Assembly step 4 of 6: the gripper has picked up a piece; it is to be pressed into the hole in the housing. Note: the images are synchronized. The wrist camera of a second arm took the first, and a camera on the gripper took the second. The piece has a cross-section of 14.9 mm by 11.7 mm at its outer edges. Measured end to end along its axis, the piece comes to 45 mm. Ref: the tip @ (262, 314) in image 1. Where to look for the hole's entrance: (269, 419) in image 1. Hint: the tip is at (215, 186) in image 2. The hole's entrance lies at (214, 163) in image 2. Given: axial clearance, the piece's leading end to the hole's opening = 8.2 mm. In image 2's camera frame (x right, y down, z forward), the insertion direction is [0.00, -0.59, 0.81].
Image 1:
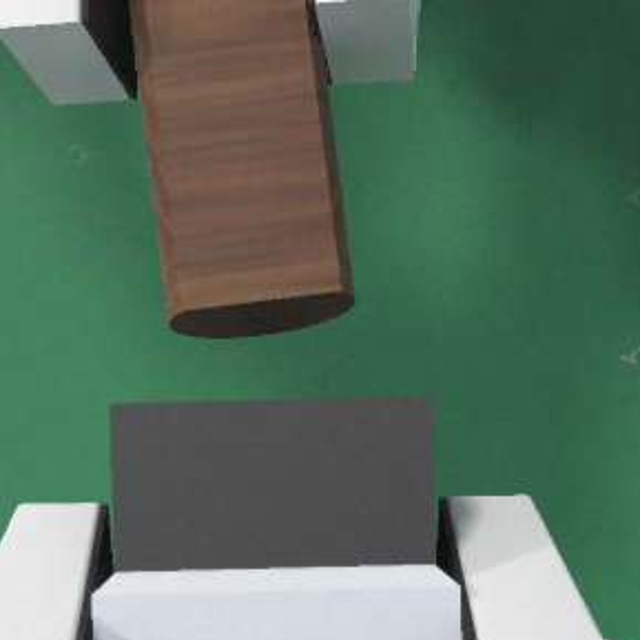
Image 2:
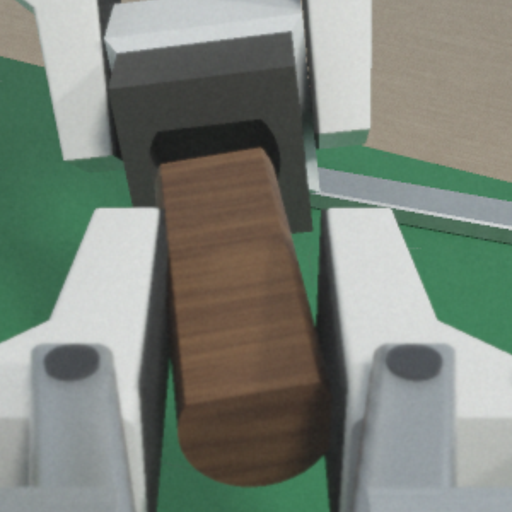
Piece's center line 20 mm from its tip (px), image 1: (230, 63)
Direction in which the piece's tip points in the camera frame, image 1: [0.12, 0.99, -0.01]
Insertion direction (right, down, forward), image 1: [0.02, 1.00, 0.04]
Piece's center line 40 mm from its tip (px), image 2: (252, 393)
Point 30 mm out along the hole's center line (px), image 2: (209, 288)
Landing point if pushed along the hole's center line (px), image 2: (216, 157)
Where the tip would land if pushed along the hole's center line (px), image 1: (264, 418)
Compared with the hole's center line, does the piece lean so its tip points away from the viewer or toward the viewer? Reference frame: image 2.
Toward
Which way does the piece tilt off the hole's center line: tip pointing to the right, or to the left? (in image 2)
Left
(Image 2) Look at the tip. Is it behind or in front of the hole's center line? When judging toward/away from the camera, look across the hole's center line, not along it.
In front
